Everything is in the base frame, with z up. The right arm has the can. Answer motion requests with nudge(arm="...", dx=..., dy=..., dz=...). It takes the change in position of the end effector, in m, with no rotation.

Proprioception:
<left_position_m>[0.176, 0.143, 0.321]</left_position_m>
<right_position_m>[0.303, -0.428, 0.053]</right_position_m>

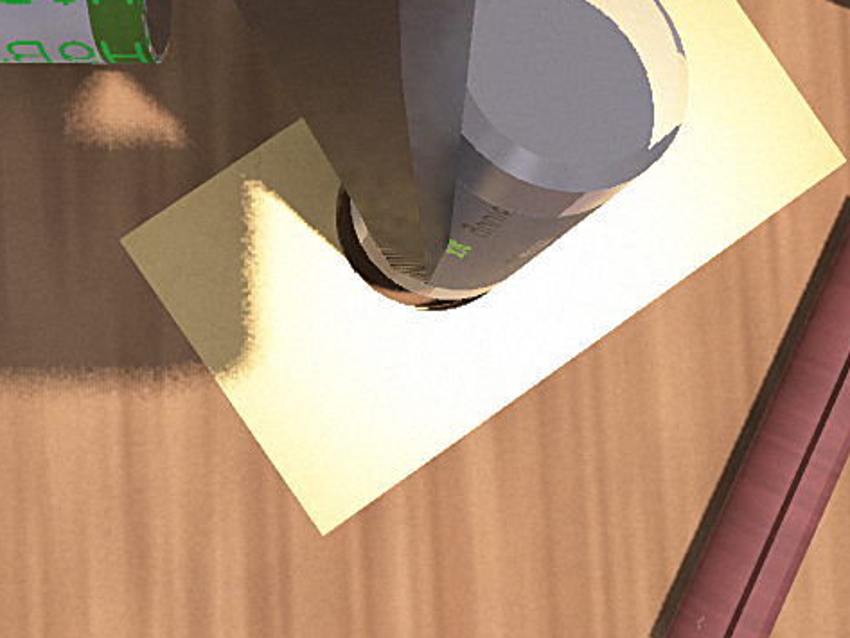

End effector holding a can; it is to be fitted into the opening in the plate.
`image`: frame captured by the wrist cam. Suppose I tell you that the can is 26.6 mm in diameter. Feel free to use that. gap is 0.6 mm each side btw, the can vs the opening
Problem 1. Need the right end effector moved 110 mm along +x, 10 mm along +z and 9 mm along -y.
nudge(arm="right", dx=0.110, dy=-0.009, dz=0.010)
